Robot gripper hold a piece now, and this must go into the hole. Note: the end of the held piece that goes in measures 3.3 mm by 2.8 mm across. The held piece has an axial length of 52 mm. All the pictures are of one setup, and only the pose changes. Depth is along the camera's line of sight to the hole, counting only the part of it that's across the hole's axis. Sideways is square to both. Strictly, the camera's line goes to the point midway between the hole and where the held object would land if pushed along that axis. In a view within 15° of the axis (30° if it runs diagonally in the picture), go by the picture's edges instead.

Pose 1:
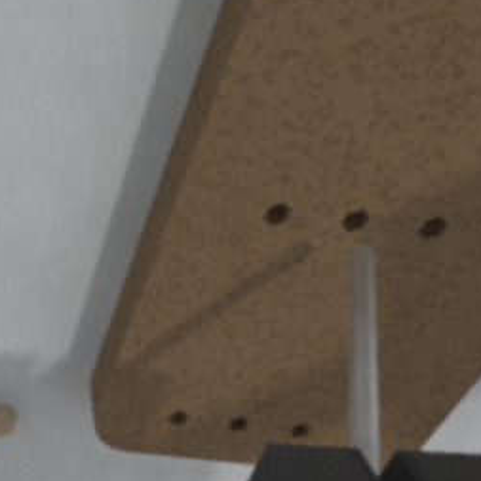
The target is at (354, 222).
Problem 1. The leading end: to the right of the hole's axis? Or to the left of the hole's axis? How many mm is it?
0.9 mm left
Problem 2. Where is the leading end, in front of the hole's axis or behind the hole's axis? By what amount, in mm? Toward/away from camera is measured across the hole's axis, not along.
0.9 mm in front
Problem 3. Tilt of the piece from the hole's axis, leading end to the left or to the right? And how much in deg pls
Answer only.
14 deg right

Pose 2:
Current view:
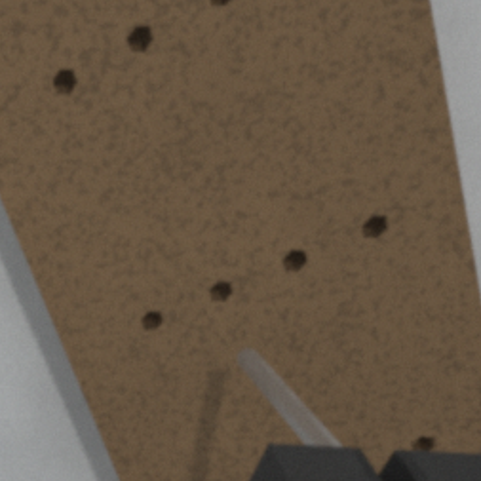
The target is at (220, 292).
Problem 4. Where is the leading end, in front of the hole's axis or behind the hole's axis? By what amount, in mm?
8.4 mm behind
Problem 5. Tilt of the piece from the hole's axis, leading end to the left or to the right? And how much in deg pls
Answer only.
7 deg left

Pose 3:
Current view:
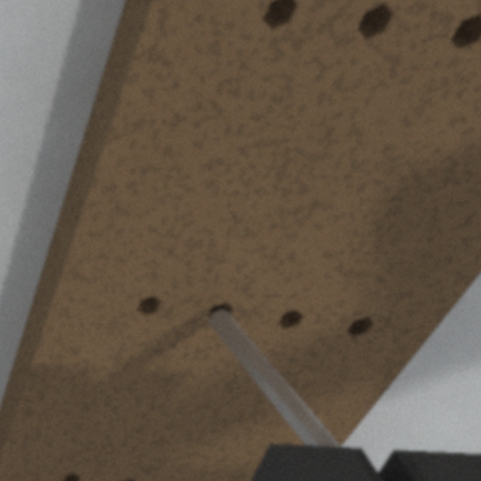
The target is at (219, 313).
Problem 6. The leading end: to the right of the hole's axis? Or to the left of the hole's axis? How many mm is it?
0.4 mm left
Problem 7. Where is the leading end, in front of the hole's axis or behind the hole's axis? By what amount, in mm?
1.1 mm in front
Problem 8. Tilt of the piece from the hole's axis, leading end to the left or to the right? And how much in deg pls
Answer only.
12 deg left

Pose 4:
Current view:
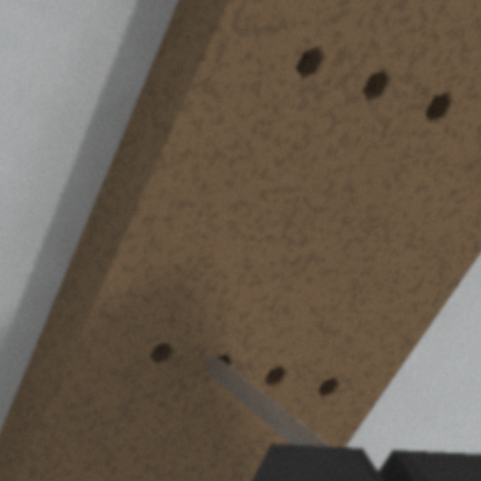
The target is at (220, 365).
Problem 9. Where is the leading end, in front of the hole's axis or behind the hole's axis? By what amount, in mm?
1.6 mm in front
